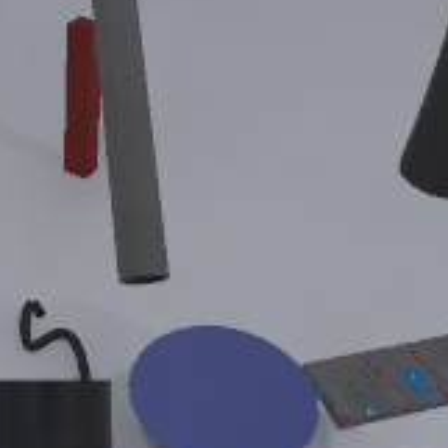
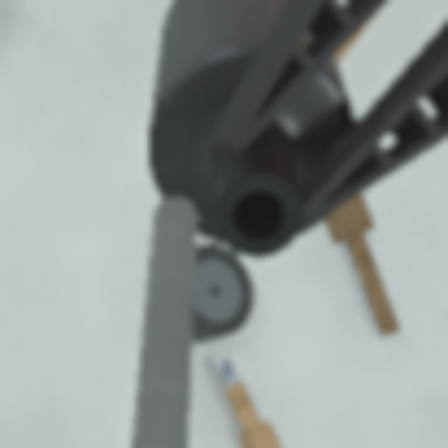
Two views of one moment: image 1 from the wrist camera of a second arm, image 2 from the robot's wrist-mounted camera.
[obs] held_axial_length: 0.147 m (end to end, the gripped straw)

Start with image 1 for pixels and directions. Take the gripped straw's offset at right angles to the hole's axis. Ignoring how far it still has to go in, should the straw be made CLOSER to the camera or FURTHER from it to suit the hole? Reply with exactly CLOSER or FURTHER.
CLOSER
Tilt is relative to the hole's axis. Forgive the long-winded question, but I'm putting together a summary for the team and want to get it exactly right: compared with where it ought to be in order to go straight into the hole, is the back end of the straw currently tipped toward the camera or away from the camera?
Away
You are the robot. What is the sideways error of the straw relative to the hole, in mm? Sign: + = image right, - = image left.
+12.2 mm
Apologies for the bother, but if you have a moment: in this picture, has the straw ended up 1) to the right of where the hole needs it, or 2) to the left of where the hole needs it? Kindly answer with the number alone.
1
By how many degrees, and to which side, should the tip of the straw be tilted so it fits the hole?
3.7° to the left
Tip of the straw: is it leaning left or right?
Right.
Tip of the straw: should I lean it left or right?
Left.
